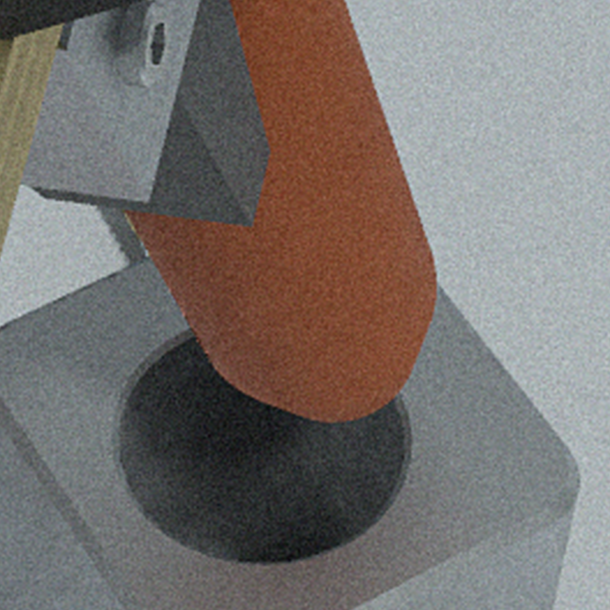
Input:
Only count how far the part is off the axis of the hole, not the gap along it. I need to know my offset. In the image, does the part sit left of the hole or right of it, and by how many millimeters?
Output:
Right of it, 5.6 mm
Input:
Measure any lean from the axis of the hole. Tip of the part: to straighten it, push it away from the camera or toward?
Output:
Toward
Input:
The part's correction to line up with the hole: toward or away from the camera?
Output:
Toward
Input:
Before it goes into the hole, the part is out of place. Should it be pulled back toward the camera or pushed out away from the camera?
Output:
Pulled back
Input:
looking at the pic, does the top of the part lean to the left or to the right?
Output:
left
